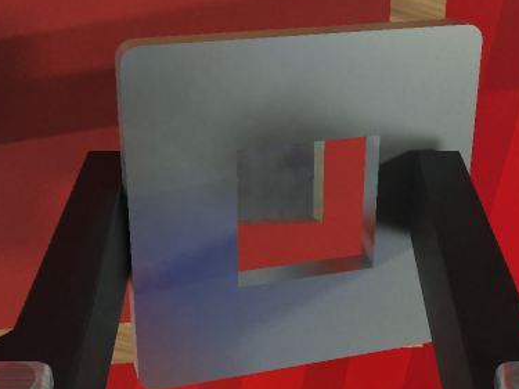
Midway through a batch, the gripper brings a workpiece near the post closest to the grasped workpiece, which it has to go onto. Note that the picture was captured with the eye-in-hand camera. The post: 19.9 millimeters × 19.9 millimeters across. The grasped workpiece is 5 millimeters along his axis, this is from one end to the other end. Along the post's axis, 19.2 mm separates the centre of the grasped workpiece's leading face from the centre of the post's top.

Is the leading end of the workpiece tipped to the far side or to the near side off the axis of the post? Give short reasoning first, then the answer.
Leading end at x=297, y=199
10 mm back along its center line: x=321, y=226
If it were straight, that would be at x=307, y=226
The difference has a component of 5.7 px to the far side
At about 6.62 px/mm, that's 5.7 / 6.62 = 0.9 mm
Its tail end leans asin(0.9 / 10) = 5° that way, so its leading end points to the near side
=> Near side
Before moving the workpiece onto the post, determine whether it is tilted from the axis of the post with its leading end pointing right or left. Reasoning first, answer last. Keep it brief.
Leading end at x=297, y=199
10 mm back along its center line: x=321, y=226
If it were straight, that would be at x=307, y=226
The difference has a component of 13.6 px right
At about 7.28 px/mm, that's 13.6 / 7.28 = 1.9 mm
Its tail end leans asin(1.9 / 10) = 11° that way, so its leading end points left
=> Left
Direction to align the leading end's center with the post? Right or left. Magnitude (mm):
3.4 mm left
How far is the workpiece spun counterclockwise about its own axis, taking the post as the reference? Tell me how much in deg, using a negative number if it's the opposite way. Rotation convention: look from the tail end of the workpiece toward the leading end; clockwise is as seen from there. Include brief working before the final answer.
Across its leading end, its midline runs from x=124, y=220 to x=453, y=180
Matched to the post, that would run from x=124, y=220 to x=453, y=180
So it's rolled about 0°
=> 0
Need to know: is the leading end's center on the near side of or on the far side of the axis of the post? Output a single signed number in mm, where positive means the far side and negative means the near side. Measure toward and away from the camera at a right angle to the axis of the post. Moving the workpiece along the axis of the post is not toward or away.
-2.0
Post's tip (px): x=267, y=175
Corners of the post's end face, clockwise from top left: x=218, y=131, x=314, y=128, x=313, y=216, x=220, y=220
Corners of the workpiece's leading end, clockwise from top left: x=113, y=39, x=467, y=16, x=440, y=323, x=134, y=376
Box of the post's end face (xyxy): [218, 128, 314, 220]
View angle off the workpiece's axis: 30 deg
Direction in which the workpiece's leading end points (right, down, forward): [-0.31, -0.36, 0.88]
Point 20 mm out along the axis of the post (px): x=280, y=221
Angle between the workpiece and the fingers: 21 deg
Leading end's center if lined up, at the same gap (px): x=279, y=218
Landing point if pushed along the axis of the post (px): x=282, y=157
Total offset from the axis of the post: 4.0 mm
